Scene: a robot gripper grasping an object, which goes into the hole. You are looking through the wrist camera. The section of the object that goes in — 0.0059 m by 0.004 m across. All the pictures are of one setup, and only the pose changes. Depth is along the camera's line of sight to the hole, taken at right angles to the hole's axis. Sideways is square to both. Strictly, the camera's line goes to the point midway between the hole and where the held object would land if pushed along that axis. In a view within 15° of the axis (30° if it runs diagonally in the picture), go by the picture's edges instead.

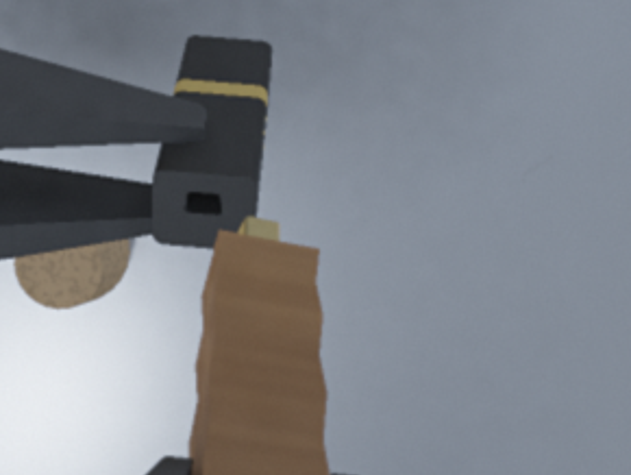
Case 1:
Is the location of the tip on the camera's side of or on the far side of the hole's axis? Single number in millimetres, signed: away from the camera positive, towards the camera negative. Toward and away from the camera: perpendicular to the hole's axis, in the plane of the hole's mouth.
-17.0

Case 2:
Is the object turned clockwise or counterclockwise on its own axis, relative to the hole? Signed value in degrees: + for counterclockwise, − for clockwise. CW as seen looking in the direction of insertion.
-10
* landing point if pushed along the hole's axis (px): [269, 130]
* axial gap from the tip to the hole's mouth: 24.9 mm

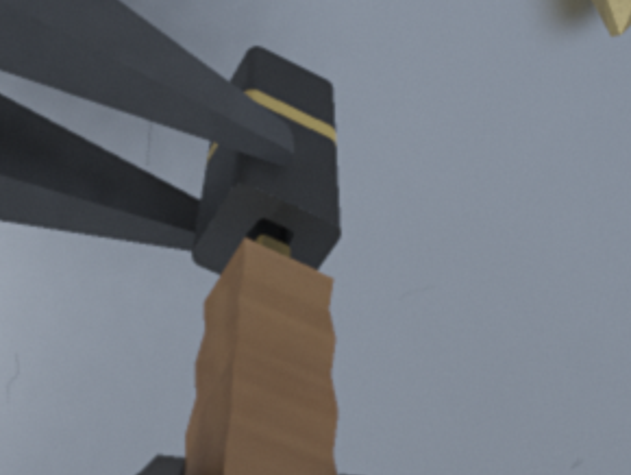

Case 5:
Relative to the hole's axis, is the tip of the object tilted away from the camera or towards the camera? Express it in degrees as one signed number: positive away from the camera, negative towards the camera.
0

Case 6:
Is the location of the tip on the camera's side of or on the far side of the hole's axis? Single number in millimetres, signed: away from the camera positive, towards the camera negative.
0.0

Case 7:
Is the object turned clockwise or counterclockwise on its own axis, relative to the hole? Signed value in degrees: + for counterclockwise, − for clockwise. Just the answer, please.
0
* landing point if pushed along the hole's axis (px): [270, 236]
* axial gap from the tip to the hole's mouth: 3.4 mm

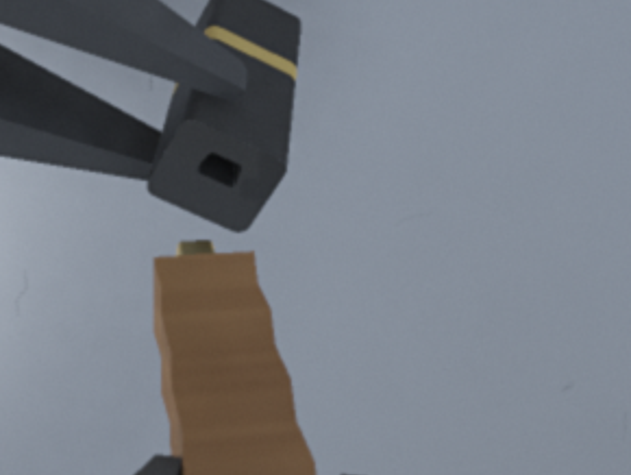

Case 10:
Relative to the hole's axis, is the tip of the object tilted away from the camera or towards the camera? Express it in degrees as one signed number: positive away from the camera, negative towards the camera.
7

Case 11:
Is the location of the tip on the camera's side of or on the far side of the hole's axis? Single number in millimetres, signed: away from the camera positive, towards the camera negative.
3.5

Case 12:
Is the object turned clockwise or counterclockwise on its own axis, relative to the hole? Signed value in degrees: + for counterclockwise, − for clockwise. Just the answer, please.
24
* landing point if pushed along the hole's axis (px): [208, 185]
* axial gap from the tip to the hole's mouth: 15.7 mm

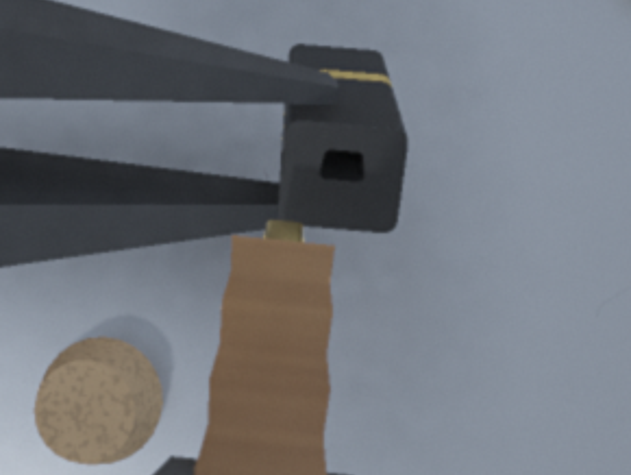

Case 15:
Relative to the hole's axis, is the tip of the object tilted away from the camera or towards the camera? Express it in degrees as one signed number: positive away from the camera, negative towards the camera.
-15

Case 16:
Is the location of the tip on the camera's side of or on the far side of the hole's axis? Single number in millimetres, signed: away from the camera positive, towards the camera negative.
6.6

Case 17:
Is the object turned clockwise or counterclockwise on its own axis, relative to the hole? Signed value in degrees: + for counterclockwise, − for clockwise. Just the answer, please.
0
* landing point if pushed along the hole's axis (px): [285, 208]
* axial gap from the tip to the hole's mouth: 8.2 mm

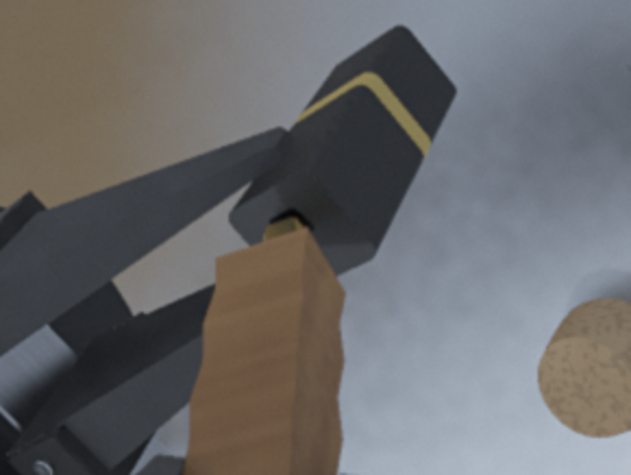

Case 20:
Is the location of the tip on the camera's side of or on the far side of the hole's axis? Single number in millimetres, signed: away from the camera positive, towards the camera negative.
-0.1

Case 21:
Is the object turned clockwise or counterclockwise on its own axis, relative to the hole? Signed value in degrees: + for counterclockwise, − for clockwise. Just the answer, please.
-18
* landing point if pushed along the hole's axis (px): [289, 224]
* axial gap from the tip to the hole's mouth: 1.7 mm

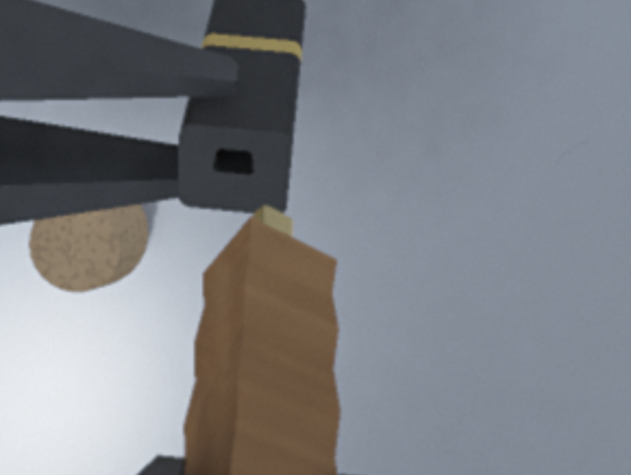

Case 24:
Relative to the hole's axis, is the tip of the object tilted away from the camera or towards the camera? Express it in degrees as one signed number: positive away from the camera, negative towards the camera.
-2

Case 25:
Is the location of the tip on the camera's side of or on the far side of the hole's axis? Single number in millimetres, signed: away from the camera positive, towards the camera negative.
-5.2

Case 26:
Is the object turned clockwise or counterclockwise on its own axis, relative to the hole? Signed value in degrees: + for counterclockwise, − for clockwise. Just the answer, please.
-29
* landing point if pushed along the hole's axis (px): [280, 141]
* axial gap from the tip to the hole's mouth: 19.3 mm

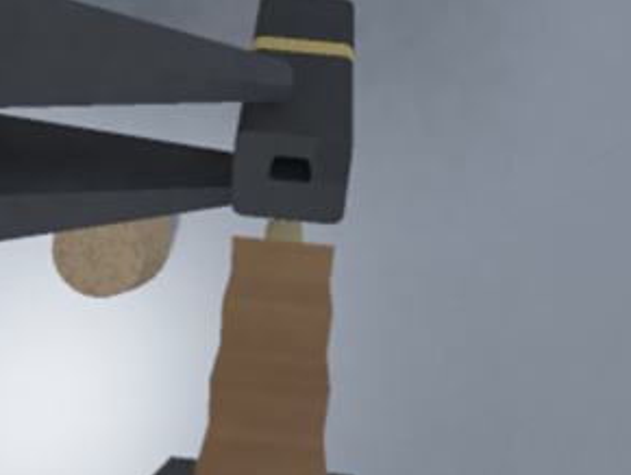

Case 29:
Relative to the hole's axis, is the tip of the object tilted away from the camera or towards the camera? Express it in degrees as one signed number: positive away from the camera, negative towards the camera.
0

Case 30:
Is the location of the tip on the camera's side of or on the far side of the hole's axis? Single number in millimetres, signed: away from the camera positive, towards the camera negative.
0.0

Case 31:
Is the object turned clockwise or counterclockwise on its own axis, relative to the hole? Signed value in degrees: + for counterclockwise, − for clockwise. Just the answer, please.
0
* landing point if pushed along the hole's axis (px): [290, 169]
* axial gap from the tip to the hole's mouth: 14.9 mm

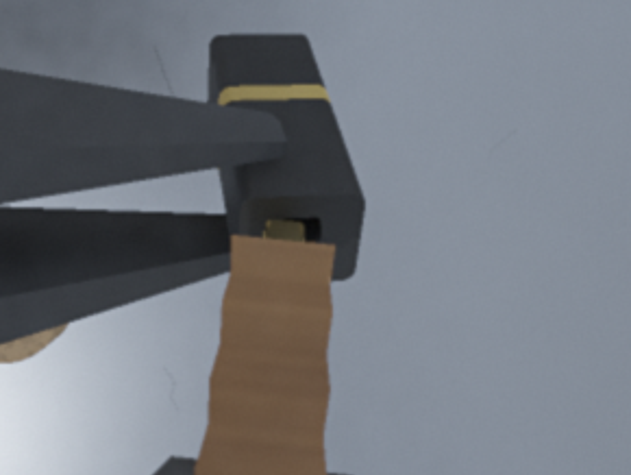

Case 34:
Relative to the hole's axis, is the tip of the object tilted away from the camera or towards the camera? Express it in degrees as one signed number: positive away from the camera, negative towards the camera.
3

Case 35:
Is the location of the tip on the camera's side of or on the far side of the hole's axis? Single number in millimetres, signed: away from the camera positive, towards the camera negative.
-1.3

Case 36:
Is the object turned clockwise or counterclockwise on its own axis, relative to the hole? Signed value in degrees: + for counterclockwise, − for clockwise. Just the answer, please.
0
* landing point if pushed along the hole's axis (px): [283, 227]
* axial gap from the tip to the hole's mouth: 0.8 mm
